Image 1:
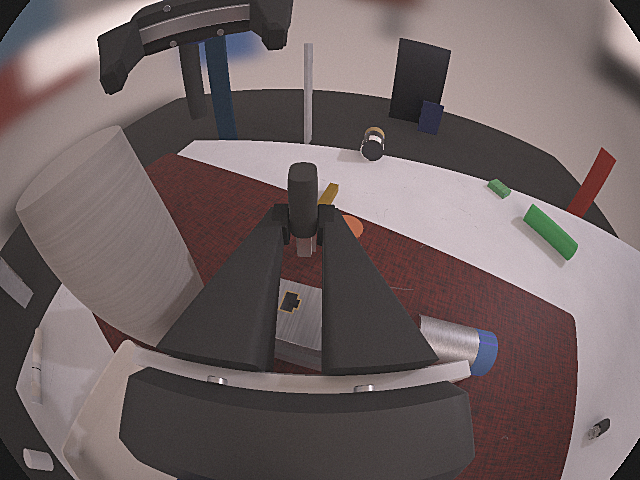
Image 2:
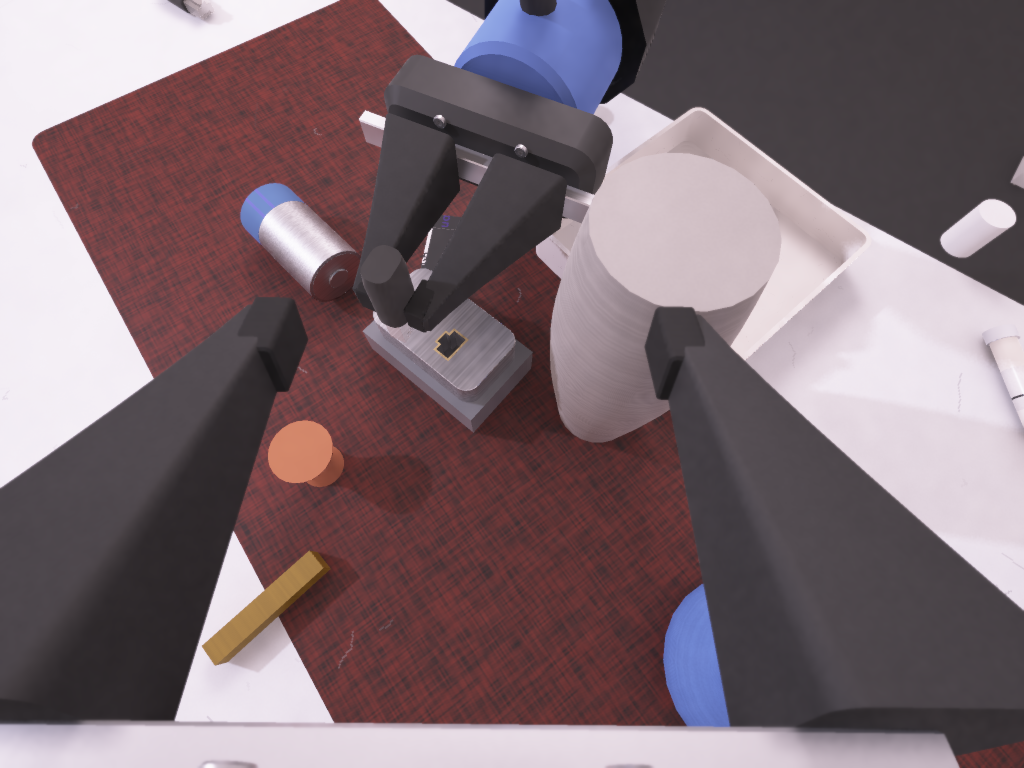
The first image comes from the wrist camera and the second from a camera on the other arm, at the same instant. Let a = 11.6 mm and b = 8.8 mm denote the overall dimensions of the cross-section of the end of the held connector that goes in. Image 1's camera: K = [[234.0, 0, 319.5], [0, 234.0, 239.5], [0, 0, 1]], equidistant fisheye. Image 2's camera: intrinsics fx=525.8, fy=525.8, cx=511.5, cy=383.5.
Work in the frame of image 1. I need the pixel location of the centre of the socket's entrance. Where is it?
(289, 301)
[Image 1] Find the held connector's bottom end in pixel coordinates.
(304, 247)
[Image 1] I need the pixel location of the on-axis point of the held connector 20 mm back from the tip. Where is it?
(303, 218)
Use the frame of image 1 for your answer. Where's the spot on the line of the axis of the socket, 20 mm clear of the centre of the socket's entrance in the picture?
(285, 283)
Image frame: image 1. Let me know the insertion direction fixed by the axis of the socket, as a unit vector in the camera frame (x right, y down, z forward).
[-0.03, 0.67, 0.74]
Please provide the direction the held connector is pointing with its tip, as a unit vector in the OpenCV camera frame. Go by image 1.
[-0.03, 0.67, 0.74]
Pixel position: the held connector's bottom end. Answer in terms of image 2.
(405, 327)
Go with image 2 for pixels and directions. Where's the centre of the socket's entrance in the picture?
(451, 344)
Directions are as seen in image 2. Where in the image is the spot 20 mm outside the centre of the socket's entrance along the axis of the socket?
(446, 324)
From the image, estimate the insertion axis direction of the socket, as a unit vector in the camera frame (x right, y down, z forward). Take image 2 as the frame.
[-0.01, 0.36, 0.93]
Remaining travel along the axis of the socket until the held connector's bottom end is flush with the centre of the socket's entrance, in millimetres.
33 mm
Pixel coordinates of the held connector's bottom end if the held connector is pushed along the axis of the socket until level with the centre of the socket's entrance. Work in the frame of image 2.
(418, 361)
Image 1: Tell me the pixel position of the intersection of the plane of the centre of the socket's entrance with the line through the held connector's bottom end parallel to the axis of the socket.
(306, 282)
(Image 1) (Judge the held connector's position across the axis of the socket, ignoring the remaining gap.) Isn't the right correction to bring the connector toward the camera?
Yes
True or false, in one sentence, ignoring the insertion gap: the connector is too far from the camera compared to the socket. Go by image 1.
True, it is too far from the camera.
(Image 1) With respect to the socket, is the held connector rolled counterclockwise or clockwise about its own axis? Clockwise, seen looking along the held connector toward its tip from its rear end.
Counterclockwise
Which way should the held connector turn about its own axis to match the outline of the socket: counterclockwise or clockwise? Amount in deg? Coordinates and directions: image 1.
Clockwise, 15°
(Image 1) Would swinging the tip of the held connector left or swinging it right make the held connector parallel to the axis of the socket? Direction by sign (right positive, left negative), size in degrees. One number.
0
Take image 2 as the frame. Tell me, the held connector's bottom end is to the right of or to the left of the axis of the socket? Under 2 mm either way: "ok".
Left
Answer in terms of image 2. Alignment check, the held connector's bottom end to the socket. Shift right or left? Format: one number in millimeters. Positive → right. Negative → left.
16
